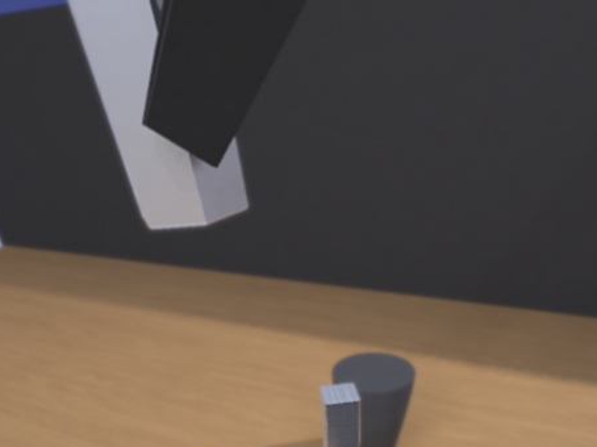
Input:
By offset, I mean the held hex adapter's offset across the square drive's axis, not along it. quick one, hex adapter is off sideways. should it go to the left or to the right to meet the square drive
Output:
to the right
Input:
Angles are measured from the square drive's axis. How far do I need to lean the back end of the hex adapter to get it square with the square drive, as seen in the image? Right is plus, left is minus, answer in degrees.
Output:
3°
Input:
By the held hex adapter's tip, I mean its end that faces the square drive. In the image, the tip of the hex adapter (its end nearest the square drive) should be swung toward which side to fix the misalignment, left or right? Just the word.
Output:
left
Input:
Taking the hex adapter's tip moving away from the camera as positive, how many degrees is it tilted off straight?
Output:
2°
